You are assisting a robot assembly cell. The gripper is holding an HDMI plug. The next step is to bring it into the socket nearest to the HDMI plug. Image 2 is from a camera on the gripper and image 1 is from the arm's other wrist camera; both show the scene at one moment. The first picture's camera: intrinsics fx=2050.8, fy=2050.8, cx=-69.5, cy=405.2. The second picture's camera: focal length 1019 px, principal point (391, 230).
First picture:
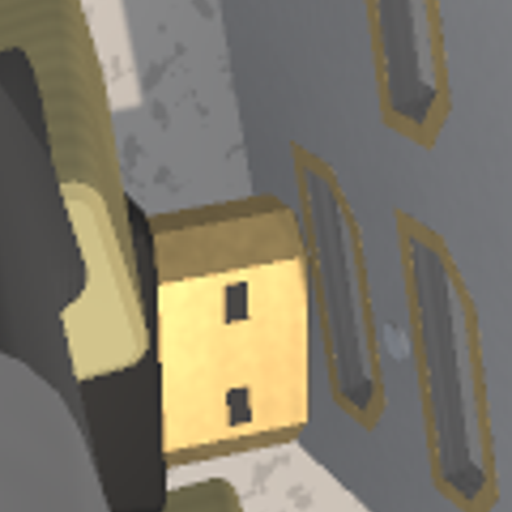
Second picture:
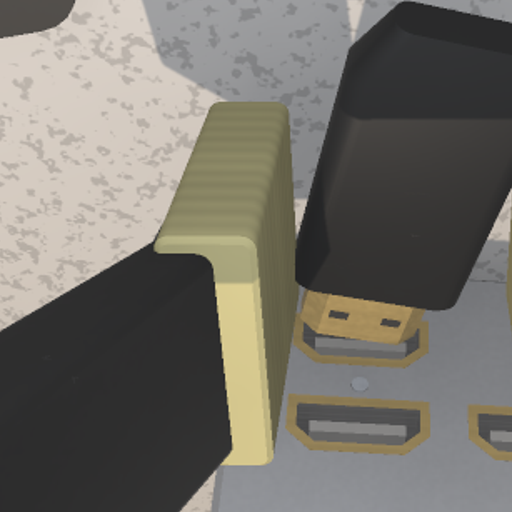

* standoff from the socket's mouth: 3.0 mm
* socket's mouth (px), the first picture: (342, 296)
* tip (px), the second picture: (357, 325)
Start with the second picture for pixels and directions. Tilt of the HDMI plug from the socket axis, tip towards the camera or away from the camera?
towards
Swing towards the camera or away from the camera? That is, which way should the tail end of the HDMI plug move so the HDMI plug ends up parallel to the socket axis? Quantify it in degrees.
2° towards
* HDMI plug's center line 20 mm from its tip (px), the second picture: (398, 214)
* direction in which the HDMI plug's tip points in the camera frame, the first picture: [0.96, -0.19, 0.20]
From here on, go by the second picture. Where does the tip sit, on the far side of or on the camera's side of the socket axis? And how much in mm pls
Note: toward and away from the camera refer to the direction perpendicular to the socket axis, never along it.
0.1 mm to the far side
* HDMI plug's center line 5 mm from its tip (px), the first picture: (208, 341)
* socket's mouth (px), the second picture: (361, 341)
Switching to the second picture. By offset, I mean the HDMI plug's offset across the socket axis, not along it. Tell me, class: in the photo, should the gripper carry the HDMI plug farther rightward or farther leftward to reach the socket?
It should carry it farther rightward.
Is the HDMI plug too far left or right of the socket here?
left
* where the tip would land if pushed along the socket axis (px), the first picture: (342, 306)
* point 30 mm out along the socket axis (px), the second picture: (383, 171)
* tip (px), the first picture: (293, 324)
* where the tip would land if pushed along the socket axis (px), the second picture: (355, 339)
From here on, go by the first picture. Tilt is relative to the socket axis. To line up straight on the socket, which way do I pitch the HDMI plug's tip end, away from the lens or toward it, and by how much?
Toward the lens, 3°
